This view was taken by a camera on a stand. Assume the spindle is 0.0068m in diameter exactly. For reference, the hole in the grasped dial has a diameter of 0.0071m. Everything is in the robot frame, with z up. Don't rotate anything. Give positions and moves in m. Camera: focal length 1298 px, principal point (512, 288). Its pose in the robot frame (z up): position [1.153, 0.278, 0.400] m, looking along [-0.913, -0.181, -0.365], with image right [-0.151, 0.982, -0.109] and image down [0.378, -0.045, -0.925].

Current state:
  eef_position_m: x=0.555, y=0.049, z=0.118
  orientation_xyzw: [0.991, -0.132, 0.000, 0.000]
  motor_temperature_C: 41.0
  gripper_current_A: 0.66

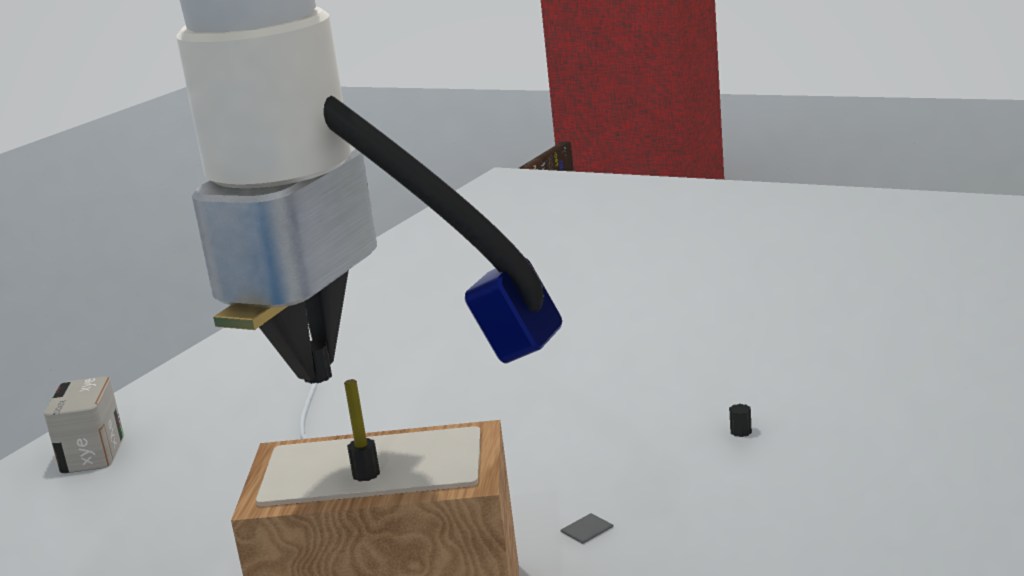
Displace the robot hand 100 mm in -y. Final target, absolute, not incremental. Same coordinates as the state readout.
x=0.555, y=-0.051, z=0.118
